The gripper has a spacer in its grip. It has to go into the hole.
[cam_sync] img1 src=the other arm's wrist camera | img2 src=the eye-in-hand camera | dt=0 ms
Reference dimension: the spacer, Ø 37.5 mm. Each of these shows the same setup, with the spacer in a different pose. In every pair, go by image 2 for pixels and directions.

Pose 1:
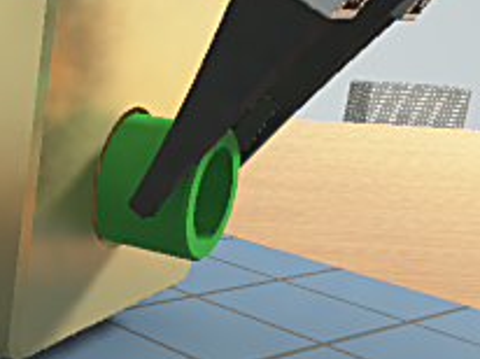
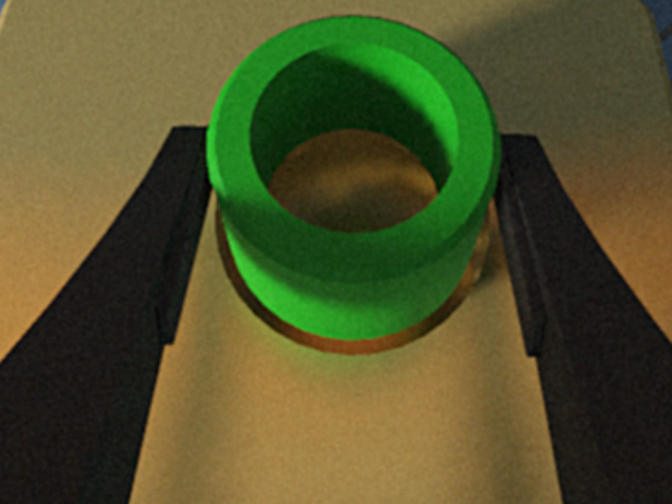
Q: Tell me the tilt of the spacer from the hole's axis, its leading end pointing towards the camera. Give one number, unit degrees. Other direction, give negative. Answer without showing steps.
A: 0
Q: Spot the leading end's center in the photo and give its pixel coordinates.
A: [351, 209]
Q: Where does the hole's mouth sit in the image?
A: [351, 209]
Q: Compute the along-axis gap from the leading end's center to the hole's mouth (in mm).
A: 0.2 mm

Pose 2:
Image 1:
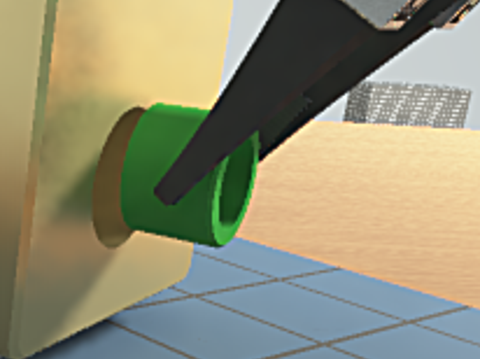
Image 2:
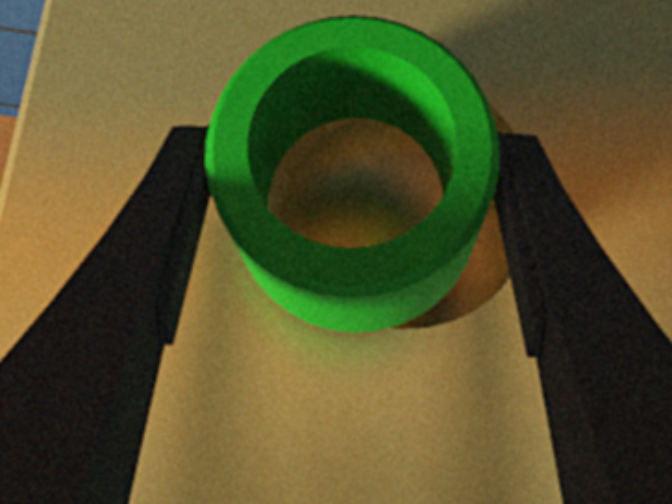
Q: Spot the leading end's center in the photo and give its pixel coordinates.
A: [355, 200]
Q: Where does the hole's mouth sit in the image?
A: [401, 187]
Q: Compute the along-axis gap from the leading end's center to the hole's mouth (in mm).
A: 2.9 mm

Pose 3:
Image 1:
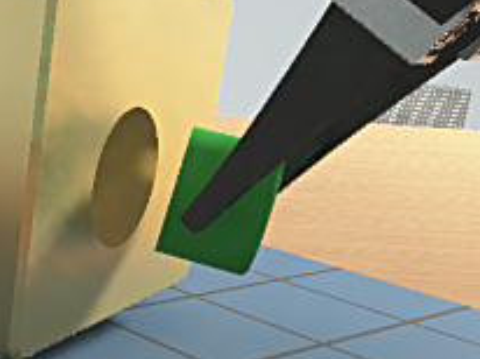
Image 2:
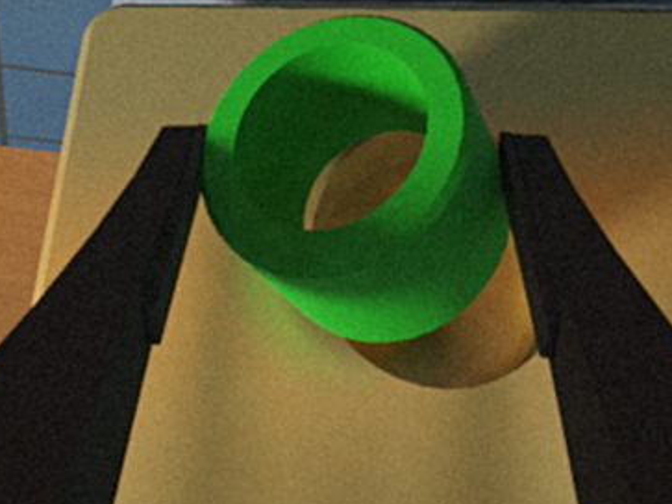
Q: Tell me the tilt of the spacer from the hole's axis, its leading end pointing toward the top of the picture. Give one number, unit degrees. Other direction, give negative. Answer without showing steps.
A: -8
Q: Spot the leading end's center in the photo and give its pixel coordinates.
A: [386, 210]
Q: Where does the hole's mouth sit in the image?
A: [440, 245]
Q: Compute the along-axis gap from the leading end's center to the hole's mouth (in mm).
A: 10.7 mm

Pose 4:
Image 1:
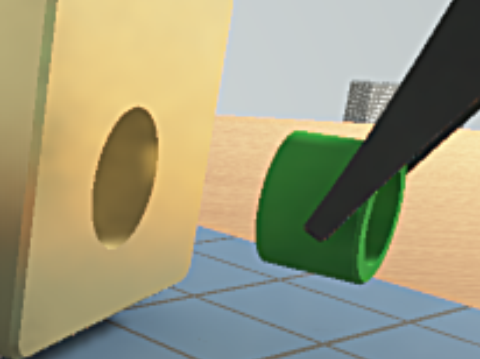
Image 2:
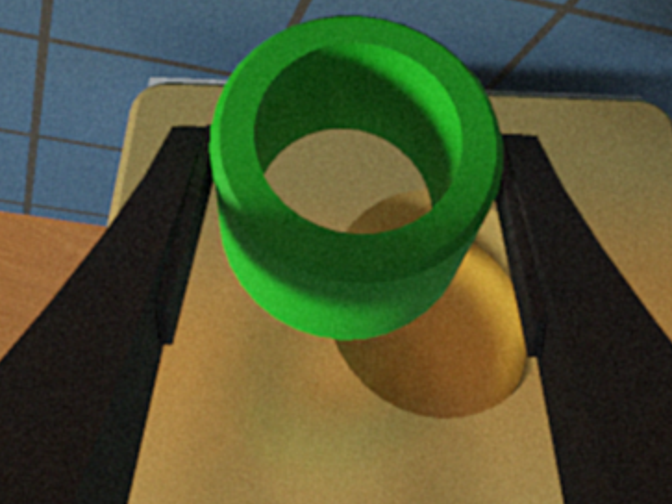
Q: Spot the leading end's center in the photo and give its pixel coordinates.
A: [344, 208]
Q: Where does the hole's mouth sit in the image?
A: [436, 295]
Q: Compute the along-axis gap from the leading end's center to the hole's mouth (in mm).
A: 38.3 mm

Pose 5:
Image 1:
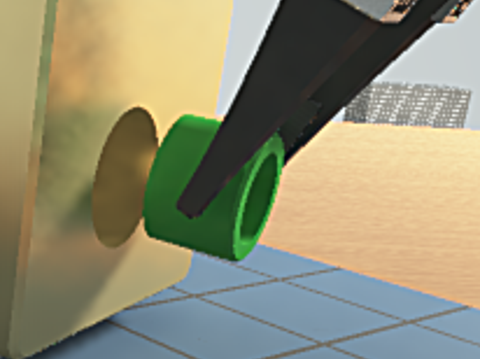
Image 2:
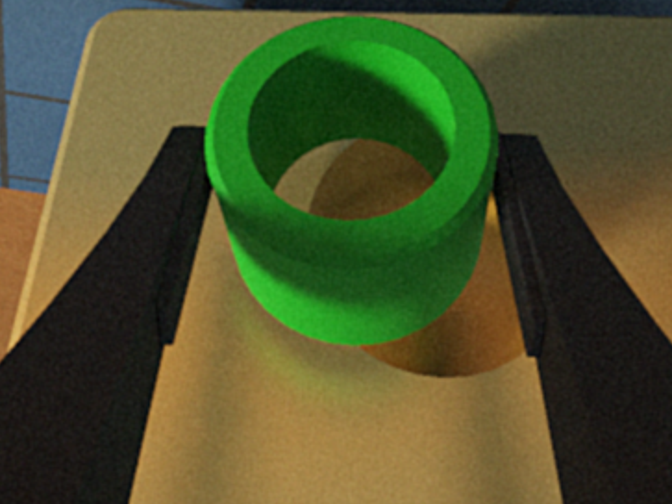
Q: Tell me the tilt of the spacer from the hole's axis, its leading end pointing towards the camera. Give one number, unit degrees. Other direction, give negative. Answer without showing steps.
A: 4
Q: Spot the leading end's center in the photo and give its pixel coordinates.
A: [356, 216]
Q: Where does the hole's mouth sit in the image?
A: [436, 235]
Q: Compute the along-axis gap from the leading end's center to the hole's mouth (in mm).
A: 8.0 mm

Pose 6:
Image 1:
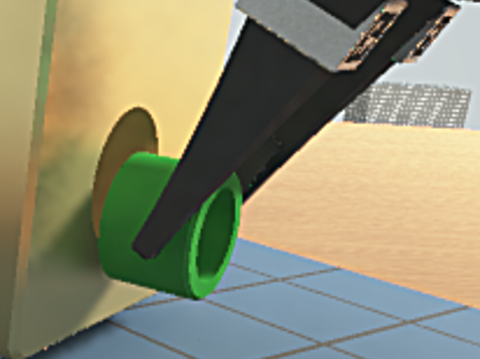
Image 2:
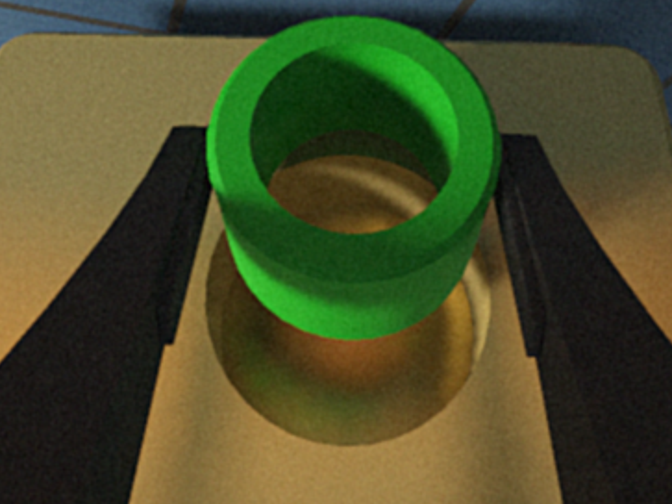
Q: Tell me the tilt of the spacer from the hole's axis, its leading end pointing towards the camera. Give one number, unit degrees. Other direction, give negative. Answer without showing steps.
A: 0
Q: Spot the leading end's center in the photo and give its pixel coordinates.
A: [351, 209]
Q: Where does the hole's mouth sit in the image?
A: [346, 286]
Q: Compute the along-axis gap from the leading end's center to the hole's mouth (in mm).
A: 2.8 mm
